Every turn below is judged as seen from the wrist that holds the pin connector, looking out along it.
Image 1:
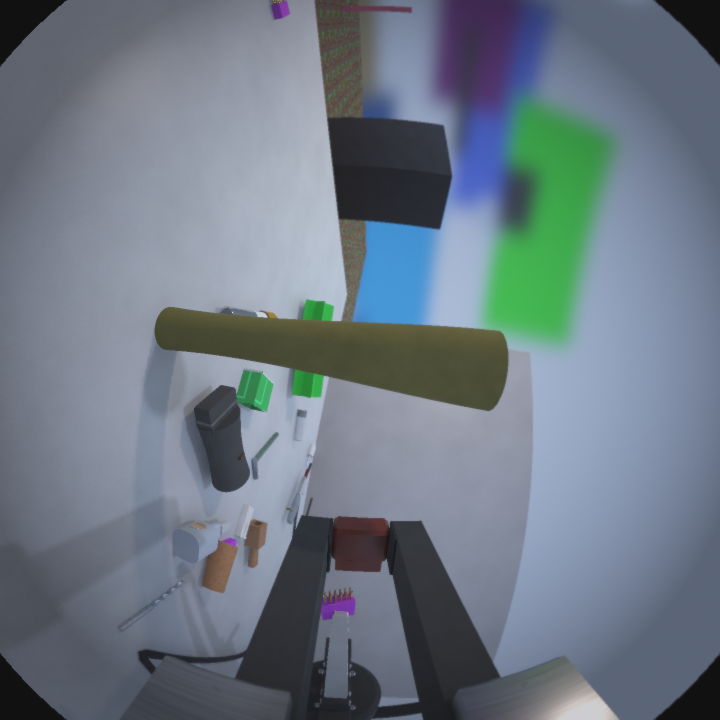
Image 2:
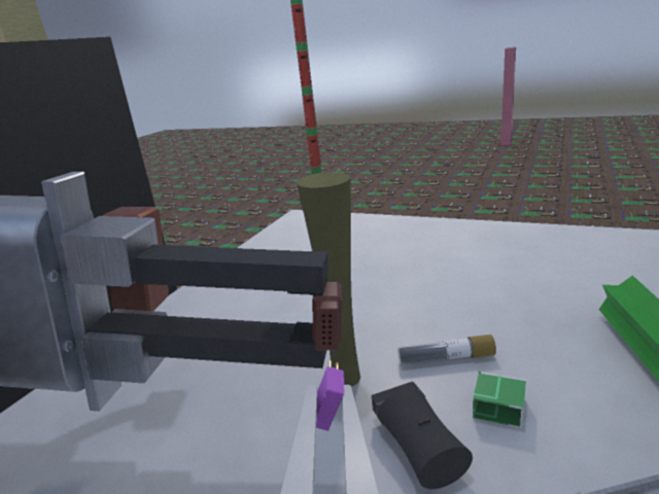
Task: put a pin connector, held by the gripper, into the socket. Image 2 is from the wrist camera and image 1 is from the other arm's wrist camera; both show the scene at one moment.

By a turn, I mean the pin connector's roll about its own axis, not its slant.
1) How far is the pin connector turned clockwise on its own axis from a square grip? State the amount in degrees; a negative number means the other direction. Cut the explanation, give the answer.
18.9
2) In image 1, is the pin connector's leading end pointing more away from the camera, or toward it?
toward
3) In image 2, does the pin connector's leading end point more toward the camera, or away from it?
away
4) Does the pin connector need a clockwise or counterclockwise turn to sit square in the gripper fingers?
counterclockwise
